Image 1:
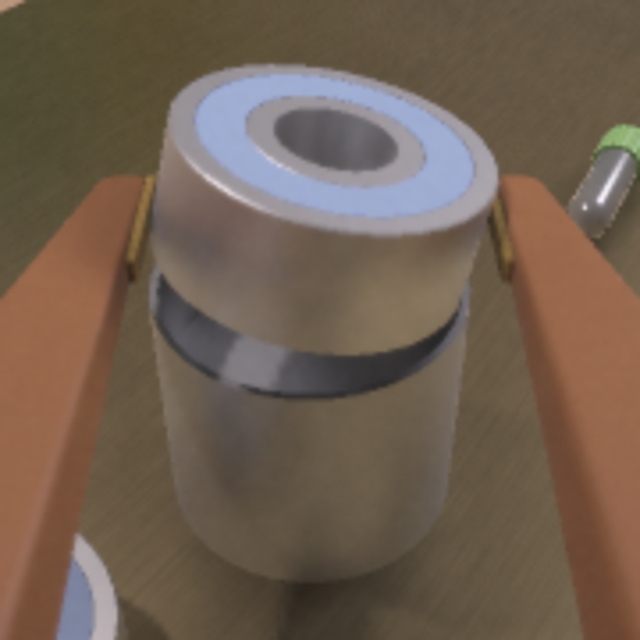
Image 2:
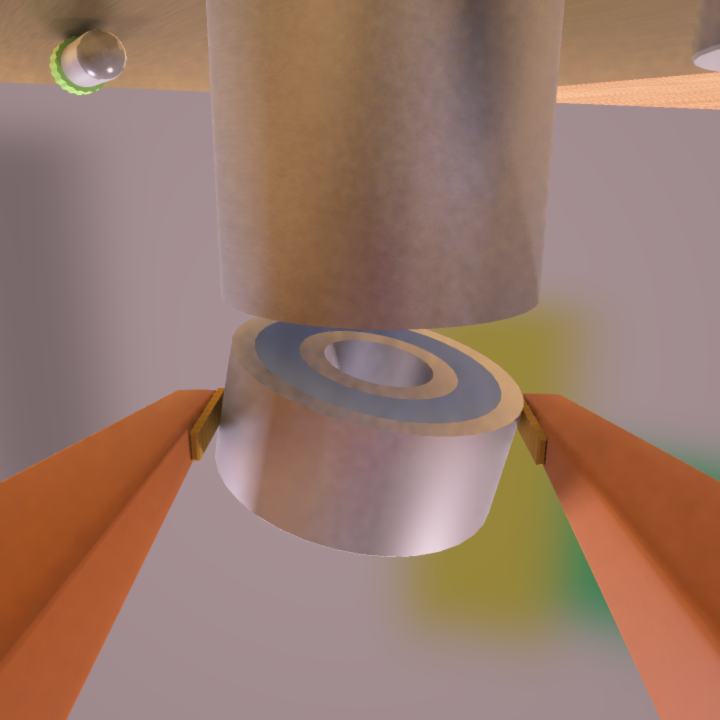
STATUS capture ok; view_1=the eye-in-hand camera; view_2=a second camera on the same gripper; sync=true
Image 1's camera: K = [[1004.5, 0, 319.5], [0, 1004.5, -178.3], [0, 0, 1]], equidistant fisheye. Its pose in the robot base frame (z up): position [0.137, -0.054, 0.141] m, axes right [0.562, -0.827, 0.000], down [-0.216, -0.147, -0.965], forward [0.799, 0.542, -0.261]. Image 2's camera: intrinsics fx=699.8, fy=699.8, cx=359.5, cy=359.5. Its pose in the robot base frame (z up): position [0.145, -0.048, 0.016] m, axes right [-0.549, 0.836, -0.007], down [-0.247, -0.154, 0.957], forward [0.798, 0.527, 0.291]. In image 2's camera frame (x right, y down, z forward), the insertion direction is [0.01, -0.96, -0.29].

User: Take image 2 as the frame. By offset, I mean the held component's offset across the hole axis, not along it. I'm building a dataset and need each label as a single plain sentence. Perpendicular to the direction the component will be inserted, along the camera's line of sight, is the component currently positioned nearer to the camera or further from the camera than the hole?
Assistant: It is positioned nearer to the camera.
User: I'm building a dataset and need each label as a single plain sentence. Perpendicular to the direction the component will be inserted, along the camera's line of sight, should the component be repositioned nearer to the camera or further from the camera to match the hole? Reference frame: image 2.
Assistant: It should be repositioned further from the camera.
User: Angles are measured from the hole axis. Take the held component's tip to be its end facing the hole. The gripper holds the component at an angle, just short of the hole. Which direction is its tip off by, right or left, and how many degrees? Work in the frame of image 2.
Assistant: Right, 11 degrees
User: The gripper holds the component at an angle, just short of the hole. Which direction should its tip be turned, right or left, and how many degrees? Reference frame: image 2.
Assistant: Left, 11 degrees
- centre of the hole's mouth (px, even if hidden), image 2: (379, 290)
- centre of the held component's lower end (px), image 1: (308, 251)
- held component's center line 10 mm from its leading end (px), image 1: (322, 194)
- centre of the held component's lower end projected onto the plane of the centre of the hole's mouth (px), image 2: (380, 296)
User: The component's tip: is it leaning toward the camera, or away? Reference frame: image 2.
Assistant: toward
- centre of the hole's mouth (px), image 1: (309, 284)
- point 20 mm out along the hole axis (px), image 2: (377, 411)
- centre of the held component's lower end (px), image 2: (379, 362)
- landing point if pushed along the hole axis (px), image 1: (308, 303)
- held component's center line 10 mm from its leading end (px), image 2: (365, 419)
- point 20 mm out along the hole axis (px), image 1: (308, 180)
